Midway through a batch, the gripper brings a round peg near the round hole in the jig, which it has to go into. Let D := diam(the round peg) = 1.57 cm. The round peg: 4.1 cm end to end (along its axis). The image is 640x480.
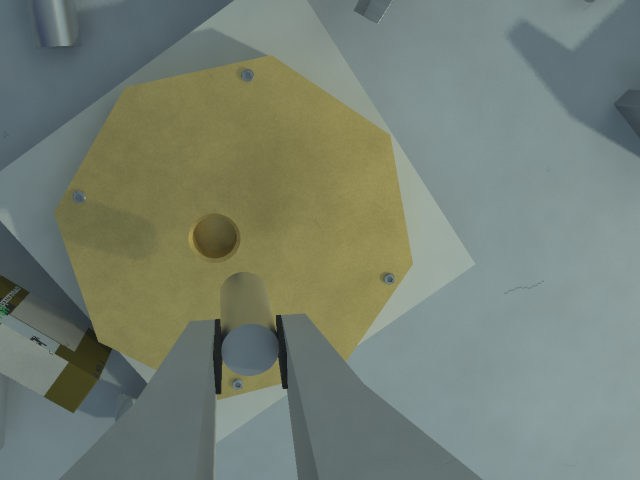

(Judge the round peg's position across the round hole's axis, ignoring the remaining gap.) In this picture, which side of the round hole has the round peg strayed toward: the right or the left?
It has strayed toward the right.

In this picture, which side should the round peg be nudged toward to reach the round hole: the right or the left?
It should be nudged toward the left.

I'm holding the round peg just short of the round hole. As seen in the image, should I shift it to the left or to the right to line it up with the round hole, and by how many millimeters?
To the left, 11 mm

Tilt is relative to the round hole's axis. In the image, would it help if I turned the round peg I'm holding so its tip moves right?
Yes

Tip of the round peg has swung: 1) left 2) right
1

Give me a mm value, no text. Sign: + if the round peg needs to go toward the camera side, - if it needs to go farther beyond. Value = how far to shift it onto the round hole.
12

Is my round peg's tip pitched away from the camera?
No.
